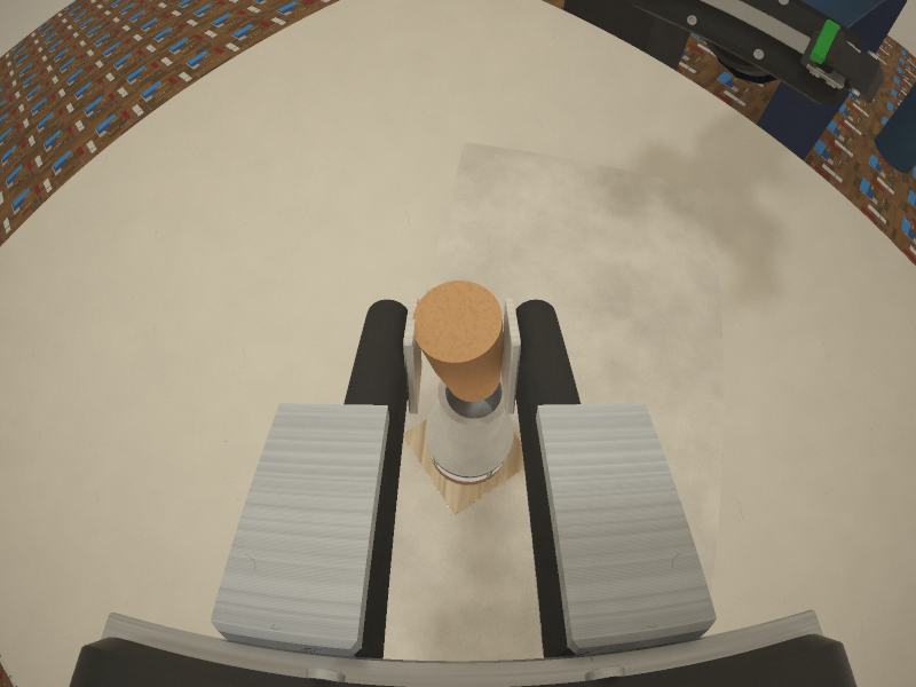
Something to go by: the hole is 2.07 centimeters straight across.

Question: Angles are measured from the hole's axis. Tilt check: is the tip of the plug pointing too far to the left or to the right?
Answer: right

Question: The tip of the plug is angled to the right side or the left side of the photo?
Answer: It is angled to the right side.

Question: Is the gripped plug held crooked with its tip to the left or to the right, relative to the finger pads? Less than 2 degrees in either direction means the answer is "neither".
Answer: Right

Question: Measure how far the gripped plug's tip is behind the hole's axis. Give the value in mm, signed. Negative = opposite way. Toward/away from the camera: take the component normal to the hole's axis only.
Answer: -4.5

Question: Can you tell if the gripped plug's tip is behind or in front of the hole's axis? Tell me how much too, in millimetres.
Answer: In front, 4.5 mm

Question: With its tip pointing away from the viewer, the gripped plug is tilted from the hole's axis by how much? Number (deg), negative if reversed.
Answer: 1

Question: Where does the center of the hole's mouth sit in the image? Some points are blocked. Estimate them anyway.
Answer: (473, 391)

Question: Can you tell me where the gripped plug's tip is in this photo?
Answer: (473, 375)

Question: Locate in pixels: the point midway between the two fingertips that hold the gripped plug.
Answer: (461, 333)

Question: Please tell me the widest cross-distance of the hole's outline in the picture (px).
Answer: 56 px

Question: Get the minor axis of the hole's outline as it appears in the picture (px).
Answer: 53 px

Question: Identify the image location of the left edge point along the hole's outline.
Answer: (445, 388)

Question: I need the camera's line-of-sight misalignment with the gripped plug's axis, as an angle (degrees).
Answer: 20 degrees

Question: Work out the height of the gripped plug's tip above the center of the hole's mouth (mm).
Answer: 29.7 mm

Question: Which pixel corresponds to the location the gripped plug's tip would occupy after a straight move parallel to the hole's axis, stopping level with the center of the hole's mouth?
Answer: (470, 403)

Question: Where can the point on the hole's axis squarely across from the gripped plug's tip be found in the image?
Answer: (476, 362)
